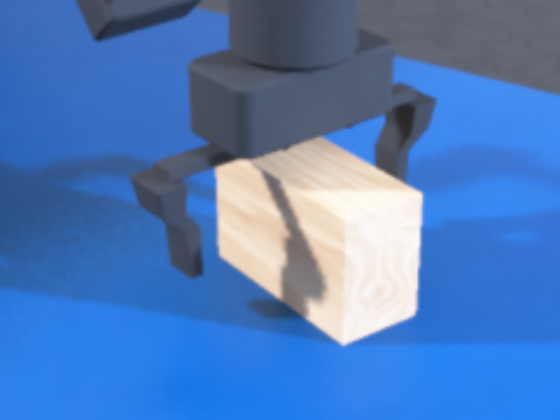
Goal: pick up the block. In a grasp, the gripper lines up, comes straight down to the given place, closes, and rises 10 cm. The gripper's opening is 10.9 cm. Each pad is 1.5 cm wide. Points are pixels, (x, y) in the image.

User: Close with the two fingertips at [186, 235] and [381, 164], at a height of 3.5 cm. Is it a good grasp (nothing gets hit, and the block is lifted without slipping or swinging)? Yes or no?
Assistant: Yes
